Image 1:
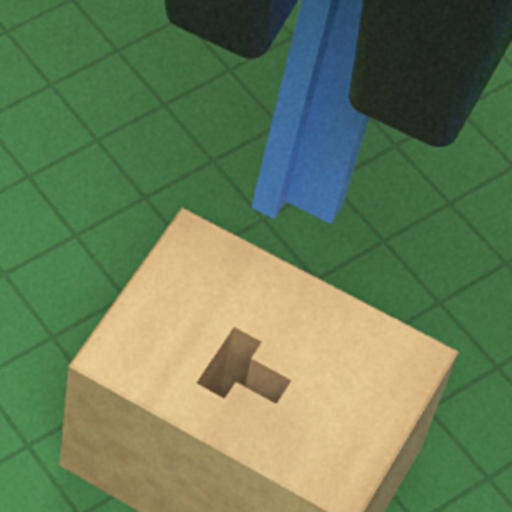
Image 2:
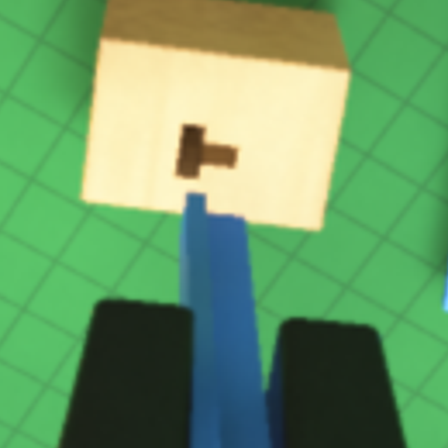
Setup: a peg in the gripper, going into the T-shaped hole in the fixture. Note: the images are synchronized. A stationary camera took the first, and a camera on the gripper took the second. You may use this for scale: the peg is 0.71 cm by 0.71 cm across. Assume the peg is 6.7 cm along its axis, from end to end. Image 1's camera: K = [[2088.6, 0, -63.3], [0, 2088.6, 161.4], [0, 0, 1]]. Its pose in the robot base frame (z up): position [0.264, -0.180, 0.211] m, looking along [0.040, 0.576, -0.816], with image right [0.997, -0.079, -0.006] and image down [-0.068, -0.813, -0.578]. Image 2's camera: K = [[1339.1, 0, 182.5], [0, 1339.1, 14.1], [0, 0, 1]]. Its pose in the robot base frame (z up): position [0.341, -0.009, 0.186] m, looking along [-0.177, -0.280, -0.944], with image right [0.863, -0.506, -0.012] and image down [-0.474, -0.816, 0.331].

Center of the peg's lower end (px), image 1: (302, 197)
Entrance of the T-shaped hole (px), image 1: (249, 373)
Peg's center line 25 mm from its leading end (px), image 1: (348, 32)
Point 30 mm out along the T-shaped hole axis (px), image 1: (287, 210)
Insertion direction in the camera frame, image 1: [0.01, 0.58, 0.82]
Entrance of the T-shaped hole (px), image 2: (207, 154)
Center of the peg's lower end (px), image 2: (212, 221)
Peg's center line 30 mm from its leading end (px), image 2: (222, 376)
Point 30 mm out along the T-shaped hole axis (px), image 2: (209, 268)
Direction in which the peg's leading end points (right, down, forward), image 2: [-0.01, -0.33, 0.94]
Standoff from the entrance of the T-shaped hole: 27 mm
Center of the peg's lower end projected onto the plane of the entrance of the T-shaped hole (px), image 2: (211, 125)
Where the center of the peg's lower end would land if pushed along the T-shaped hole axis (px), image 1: (267, 343)
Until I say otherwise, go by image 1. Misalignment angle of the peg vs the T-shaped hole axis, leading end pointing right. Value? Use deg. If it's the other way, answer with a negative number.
-1
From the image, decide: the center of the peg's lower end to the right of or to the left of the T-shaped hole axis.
Right
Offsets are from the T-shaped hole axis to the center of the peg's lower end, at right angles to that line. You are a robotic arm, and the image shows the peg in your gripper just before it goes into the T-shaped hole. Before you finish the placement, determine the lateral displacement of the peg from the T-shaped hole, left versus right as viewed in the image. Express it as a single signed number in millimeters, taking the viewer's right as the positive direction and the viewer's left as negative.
+1 mm
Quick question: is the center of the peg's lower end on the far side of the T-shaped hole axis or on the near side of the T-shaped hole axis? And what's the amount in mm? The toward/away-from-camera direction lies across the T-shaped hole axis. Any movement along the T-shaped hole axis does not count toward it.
Far side, 4 mm
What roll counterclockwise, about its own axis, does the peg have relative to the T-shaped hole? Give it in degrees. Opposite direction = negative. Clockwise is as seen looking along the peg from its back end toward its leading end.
1
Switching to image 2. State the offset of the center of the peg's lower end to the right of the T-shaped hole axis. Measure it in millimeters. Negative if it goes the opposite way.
0
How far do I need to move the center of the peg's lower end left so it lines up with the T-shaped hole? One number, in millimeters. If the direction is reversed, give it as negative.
0
